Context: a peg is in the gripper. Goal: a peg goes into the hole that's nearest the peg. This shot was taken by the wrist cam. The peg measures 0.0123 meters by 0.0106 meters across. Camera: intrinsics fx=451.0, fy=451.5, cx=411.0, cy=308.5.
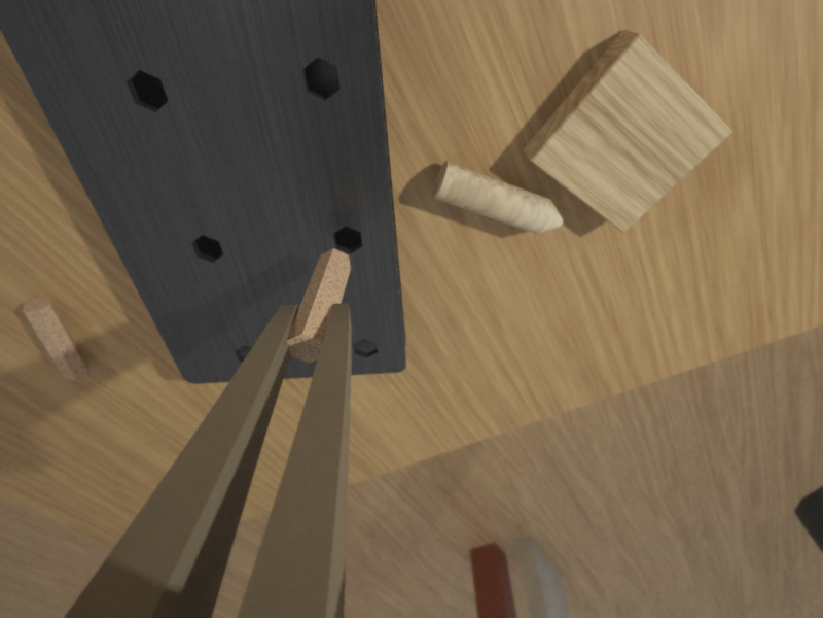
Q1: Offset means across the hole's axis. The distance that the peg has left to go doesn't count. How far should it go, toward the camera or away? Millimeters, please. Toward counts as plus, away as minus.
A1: +1.0 mm
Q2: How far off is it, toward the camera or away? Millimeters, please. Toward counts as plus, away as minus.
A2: -1.0 mm
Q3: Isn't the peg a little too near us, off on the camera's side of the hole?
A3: No
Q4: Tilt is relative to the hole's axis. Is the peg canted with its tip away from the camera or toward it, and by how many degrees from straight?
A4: Tip toward the camera, 4°
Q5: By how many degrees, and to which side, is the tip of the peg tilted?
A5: 4° to the right
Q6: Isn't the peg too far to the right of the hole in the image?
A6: No
